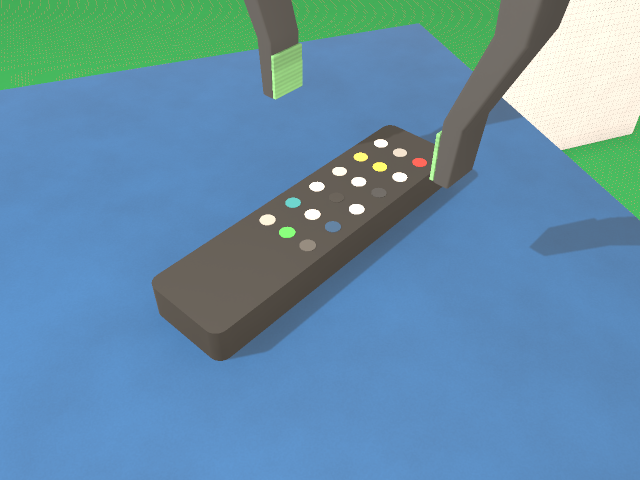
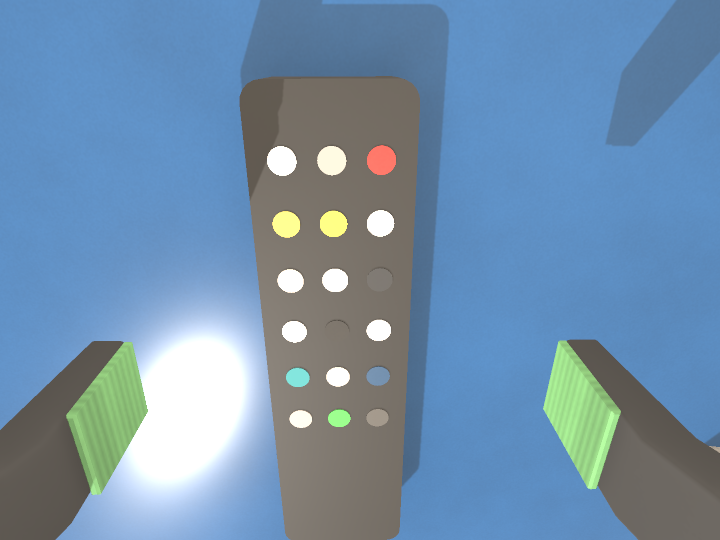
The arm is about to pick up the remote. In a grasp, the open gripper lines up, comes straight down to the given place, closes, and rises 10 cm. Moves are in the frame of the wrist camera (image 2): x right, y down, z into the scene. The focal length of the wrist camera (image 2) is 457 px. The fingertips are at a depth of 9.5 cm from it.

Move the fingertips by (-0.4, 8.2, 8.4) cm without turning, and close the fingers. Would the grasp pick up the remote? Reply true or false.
false

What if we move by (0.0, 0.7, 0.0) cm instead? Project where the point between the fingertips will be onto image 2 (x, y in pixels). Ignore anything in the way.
(347, 410)

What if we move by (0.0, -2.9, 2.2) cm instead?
(350, 244)
